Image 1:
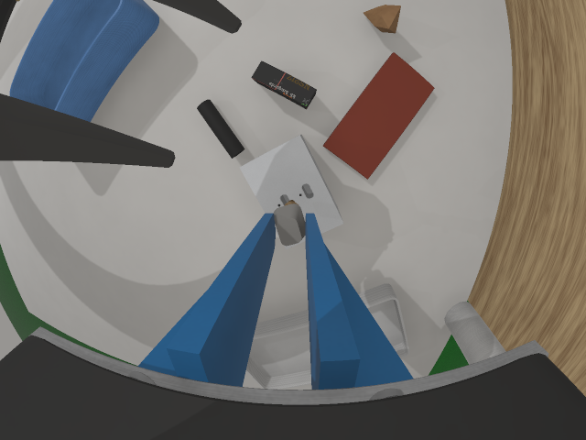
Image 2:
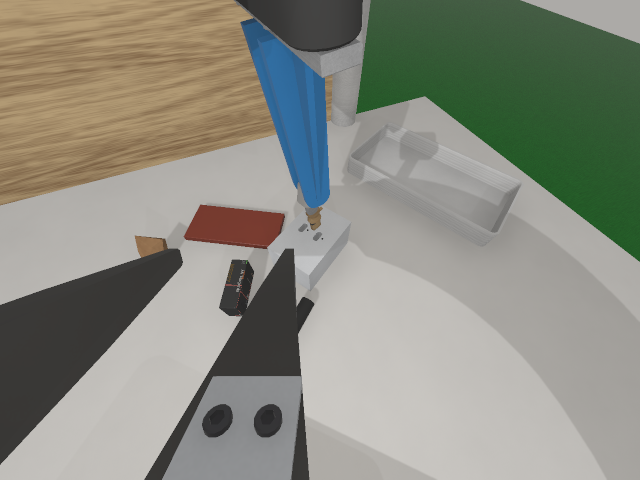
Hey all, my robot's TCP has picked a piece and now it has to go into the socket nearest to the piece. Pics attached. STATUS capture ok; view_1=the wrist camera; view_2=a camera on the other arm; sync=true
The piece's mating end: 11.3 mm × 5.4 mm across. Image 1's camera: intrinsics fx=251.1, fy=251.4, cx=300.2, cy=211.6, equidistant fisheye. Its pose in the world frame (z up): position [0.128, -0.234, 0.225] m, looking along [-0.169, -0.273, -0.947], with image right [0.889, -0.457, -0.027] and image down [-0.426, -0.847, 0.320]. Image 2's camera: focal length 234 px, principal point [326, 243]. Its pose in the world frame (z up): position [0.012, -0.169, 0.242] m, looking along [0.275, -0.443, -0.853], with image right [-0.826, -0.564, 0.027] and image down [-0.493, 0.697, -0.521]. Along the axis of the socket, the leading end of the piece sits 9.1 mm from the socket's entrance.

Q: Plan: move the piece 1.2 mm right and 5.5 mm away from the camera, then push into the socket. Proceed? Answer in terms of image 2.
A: No. That move goes the wrong way. Swing the piece's rear end 6.0° right, pivoting on its tip. Roll it 11.0° counterclockwise, as seen from its rear end. Shift the piece 1.2 mm right and 5.5 mm toward the camera. Then push it straight in.
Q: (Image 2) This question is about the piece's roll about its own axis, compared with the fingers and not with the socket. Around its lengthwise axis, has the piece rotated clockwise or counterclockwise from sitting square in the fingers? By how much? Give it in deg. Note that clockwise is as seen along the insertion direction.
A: Counterclockwise, 15.9°
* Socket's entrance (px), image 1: [286, 201]
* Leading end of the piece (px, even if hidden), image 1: [292, 207]
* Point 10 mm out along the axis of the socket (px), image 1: [285, 205]
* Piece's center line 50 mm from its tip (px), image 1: [289, 226]
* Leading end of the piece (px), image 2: [316, 226]
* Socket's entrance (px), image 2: [317, 236]
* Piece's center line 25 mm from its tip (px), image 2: [312, 210]
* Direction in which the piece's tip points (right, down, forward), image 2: [0.08, 0.50, 0.86]
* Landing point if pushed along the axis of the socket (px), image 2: [316, 231]
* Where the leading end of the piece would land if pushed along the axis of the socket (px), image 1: [293, 203]
